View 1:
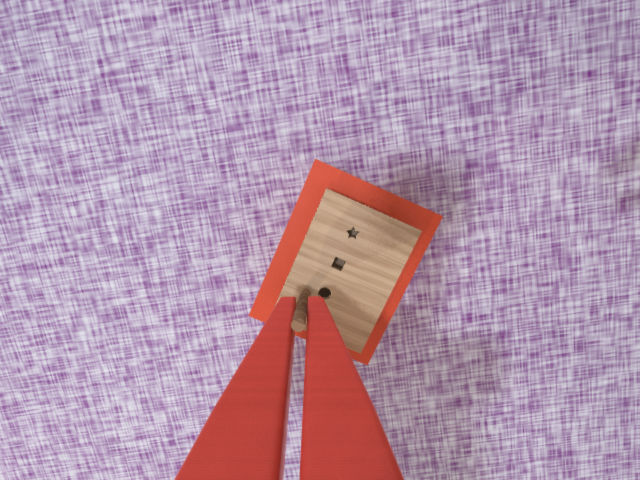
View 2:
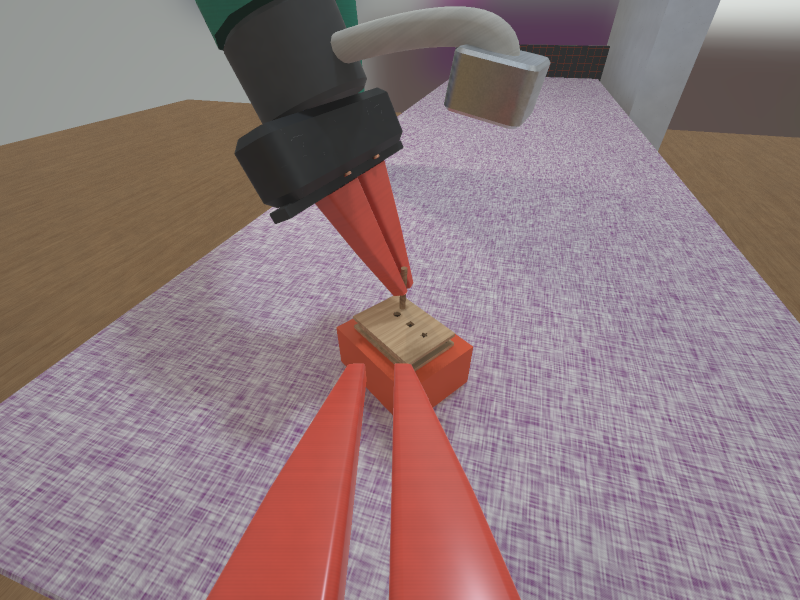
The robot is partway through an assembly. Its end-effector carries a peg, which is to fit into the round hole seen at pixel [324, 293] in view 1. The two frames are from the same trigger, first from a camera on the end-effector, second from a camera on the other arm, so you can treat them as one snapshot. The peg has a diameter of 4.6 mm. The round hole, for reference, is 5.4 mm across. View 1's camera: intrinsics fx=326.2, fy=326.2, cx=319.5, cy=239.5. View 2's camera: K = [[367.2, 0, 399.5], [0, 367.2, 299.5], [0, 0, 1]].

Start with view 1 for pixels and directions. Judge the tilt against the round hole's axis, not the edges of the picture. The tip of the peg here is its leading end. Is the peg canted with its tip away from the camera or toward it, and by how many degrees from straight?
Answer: Tip away from the camera, 2°

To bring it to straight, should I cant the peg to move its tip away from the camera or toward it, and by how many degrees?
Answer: Tip toward the camera, 2°

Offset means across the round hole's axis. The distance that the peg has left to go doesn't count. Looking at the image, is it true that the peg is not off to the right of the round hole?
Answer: Yes
